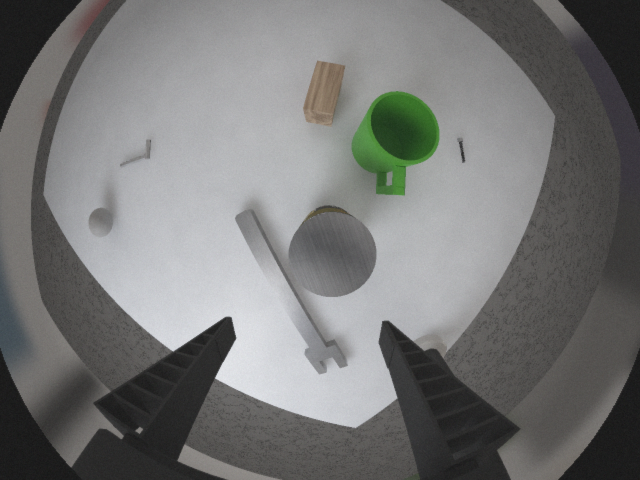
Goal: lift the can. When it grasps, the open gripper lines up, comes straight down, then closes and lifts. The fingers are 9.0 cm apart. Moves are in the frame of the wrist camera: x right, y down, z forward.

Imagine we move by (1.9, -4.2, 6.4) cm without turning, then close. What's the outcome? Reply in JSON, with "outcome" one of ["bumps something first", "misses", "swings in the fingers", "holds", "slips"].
{"outcome": "holds"}
